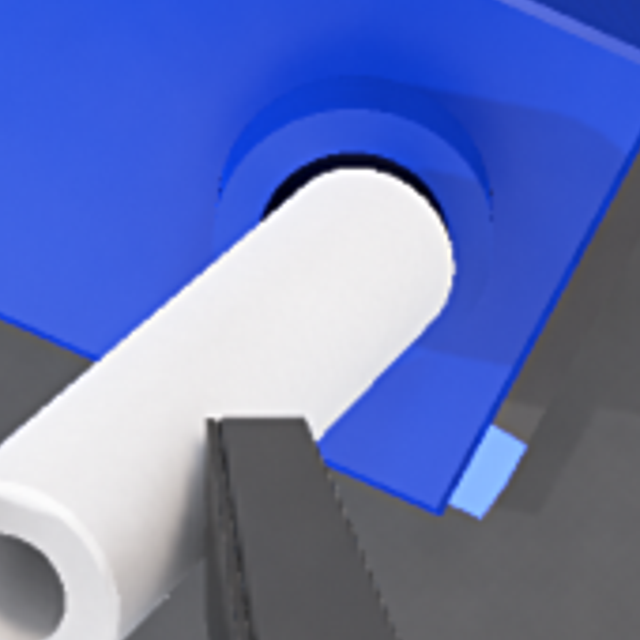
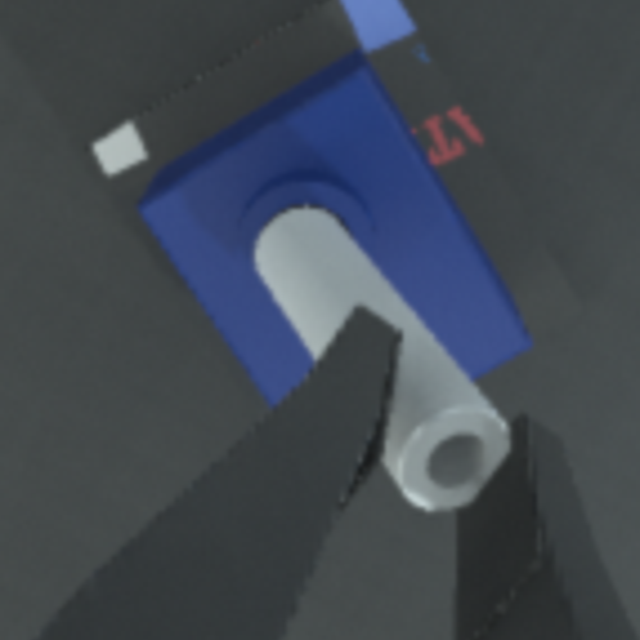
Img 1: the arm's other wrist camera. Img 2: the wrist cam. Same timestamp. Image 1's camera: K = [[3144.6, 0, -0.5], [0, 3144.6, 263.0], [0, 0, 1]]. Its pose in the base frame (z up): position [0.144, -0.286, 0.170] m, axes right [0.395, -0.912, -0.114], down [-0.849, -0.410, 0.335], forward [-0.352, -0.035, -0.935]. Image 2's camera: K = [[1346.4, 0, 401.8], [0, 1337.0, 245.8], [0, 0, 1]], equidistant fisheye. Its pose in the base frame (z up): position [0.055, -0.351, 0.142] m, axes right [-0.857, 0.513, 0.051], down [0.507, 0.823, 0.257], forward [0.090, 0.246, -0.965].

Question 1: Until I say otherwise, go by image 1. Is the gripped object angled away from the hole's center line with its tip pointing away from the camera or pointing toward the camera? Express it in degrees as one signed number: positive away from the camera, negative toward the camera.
-2
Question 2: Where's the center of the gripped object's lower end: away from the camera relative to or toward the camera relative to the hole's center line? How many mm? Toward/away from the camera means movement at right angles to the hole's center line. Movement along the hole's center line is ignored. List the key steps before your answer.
Image 1: tip at (365, 256), hole at (352, 243)
Image 2: tip at (300, 250), hole at (306, 250)
Let g be the gap along the axis, d the offset away from image 1's camera, and s the offset to the right in image 1
s ≈ 0.8 mm
In image 1 it looks 0.8 mm out along the axis: 0.33 g + 0.94 d - 0.01 s = 0.8
In image 2 it looks 0.1 mm out along the axis: 0.26 g - 0.84 d - 0.48 s = 0.1
Solving: g = 2.2 mm, d = 0.1 mm
So: Away, 0.1 mm
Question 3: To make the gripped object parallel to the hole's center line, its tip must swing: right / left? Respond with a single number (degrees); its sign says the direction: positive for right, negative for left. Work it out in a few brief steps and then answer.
Tip at (365, 256)
50 mm back along its center line: (17, 583)
If it were straight, that would be at (359, 588)
The difference has a component of 346.2 px left
At about 19.63 px/mm, that's 346.2 / 19.63 = 17.6 mm
Its tail end leans asin(17.6 / 50) = 21° that way, so its tip points right
So: -21
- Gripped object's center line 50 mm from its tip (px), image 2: (453, 456)
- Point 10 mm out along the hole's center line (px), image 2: (304, 271)
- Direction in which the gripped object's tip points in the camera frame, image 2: [-0.36, -0.40, 0.84]
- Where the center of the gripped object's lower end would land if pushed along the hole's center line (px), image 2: (301, 246)
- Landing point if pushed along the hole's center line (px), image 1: (365, 244)
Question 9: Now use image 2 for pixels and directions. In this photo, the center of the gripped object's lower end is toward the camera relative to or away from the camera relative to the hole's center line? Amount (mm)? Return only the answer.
Toward, 0.5 mm
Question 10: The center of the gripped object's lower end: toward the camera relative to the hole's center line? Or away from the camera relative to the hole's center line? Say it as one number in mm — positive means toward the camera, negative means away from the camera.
0.5
